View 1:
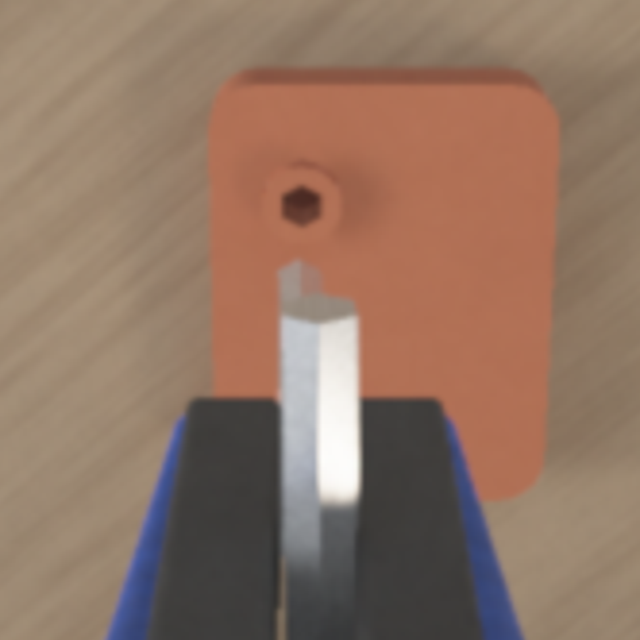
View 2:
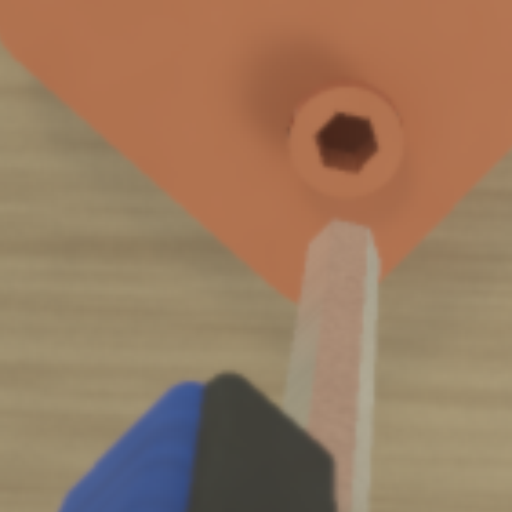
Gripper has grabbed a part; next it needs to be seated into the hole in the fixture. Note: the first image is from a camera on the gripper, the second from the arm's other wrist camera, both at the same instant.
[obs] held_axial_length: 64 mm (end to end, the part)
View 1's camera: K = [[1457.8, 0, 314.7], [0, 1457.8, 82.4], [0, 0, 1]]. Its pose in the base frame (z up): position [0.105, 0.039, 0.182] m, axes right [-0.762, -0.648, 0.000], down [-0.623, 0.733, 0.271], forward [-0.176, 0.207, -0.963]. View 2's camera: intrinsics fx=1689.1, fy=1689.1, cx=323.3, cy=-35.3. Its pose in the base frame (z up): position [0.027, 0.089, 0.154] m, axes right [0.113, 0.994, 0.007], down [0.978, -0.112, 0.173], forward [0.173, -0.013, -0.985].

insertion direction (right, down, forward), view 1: [0.00, -0.27, 0.96]
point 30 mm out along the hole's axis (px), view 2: [355, 268]
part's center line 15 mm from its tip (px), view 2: [335, 337]
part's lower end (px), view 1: [299, 281]
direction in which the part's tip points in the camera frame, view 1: [-0.03, -0.22, 0.97]
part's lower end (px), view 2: [344, 250]
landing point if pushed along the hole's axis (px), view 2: [338, 151]
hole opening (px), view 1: [301, 206]
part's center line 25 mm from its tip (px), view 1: [305, 384]
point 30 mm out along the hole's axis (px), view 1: [299, 312]
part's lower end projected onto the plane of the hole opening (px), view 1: [301, 198]
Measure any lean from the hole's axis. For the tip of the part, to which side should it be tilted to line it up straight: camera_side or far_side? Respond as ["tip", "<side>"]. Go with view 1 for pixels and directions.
["tip", "camera_side"]
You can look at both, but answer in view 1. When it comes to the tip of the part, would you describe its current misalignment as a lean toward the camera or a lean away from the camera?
Away
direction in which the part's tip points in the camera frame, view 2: [0.05, -0.19, 0.98]
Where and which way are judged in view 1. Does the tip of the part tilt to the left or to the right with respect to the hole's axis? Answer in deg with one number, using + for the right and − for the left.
-2
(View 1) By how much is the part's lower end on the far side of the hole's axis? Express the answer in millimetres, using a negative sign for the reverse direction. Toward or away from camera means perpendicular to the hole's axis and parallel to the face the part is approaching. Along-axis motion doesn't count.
-1.0
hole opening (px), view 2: [346, 142]
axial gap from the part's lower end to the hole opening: 24.5 mm
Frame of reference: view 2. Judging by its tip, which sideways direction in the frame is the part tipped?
Right
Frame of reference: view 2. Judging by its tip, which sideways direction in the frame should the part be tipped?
Left
